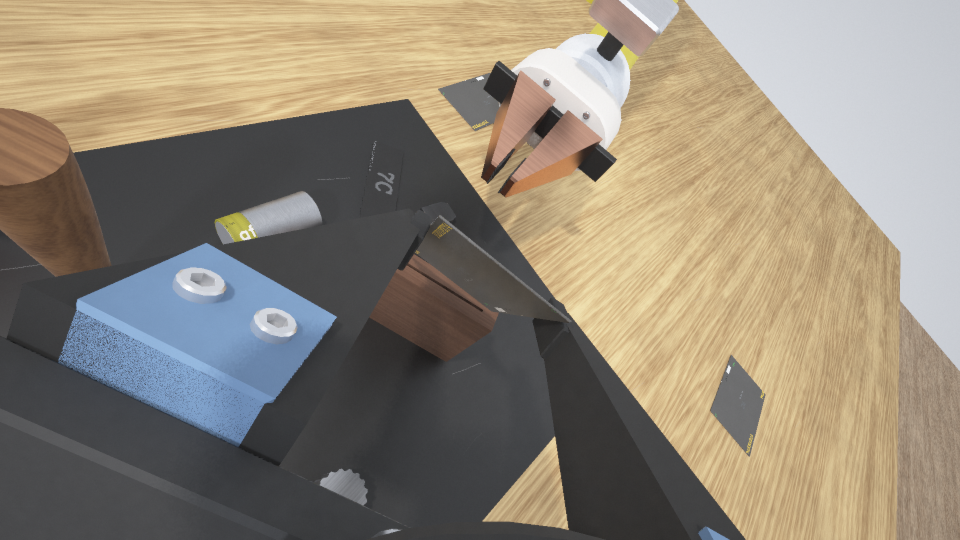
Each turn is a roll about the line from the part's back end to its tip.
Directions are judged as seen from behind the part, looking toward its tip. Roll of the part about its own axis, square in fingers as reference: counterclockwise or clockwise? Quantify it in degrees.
clockwise, 5.4°
